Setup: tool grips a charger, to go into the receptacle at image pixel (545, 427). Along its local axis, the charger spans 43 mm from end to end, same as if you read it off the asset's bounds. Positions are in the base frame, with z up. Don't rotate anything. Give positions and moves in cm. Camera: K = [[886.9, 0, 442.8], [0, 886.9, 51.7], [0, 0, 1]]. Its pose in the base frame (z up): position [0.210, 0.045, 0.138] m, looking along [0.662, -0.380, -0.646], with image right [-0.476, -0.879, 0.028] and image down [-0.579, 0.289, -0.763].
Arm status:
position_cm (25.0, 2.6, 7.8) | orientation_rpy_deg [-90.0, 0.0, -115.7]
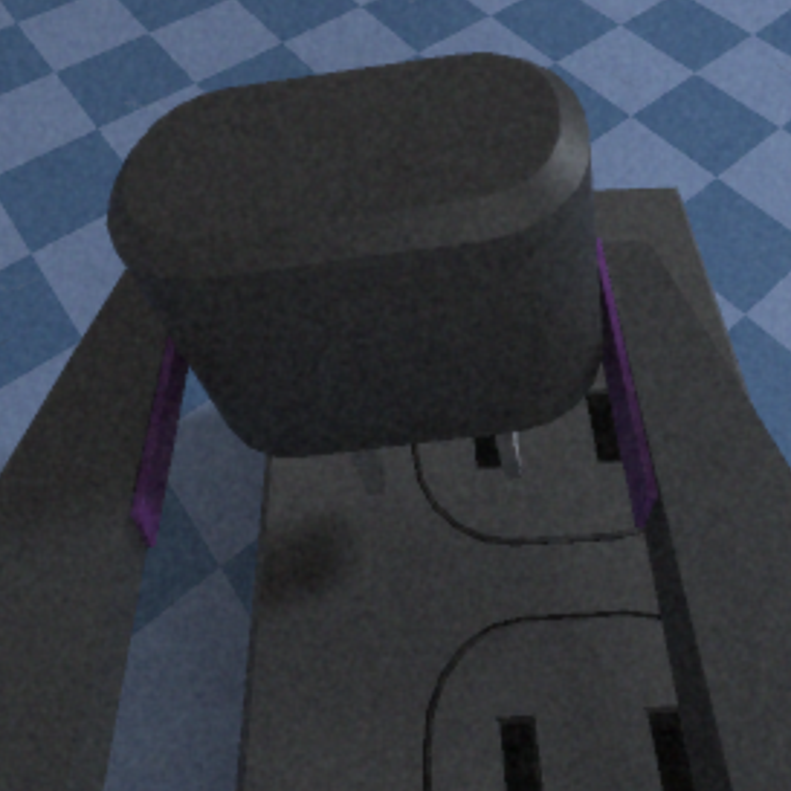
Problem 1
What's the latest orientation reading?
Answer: [-90.0, 0.0, -115.7]

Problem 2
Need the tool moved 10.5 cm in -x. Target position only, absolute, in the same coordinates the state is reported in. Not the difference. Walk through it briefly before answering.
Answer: Now at (25.0, 2.6, 7.8)
Move by (-10.5, 0.0, 0.0)
x: 25.0 - 10.5 = 14.5
y: 2.6 + 0.0 = 2.6
z: 7.8 + 0.0 = 7.8
=> (14.5, 2.6, 7.8)

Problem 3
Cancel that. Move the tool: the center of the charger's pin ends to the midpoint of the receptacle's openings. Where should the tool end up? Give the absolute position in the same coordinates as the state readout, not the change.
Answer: (25.1, 1.3, 7.0)
